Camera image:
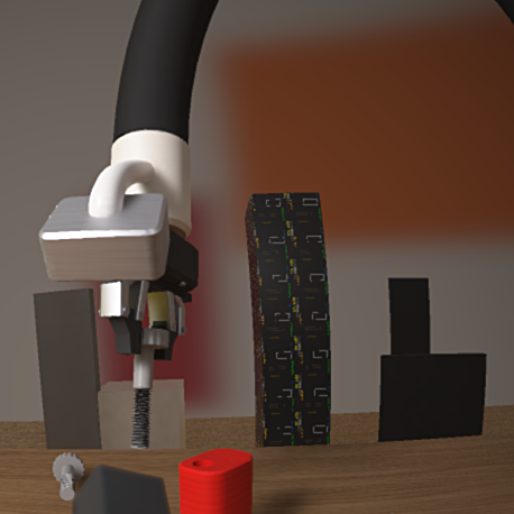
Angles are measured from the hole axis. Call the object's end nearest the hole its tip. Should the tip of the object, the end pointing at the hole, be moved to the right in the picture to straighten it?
Yes
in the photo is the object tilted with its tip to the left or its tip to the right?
left
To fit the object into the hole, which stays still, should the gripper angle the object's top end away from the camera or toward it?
Angle the top end 10 degrees toward the camera.
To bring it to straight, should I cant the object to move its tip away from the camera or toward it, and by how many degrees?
Tip away from the camera, 10°
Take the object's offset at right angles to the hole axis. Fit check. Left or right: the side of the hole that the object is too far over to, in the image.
Left
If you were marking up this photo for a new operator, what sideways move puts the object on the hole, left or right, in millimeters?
Right, 36 mm
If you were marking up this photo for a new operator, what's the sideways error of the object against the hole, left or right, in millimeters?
Left, 36 mm
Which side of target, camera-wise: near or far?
Far.
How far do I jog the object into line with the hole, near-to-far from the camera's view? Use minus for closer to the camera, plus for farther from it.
-22 mm
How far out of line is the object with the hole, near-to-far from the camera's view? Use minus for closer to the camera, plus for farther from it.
+22 mm
